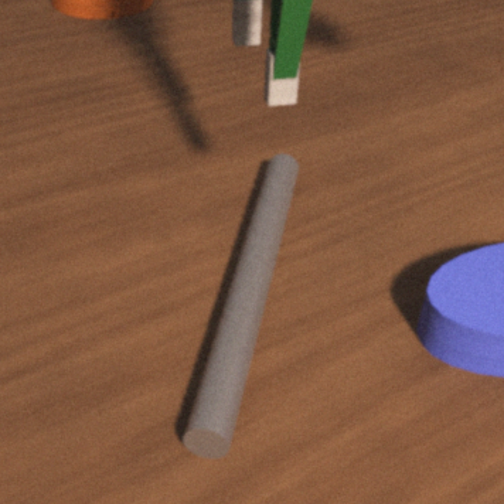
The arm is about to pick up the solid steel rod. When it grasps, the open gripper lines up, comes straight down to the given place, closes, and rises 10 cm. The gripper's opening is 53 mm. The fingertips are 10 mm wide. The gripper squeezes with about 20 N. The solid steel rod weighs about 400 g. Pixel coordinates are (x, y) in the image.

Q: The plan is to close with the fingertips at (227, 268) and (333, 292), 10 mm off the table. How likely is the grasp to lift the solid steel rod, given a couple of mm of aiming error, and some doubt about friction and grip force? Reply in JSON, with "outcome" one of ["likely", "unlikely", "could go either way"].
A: {"outcome": "could go either way"}
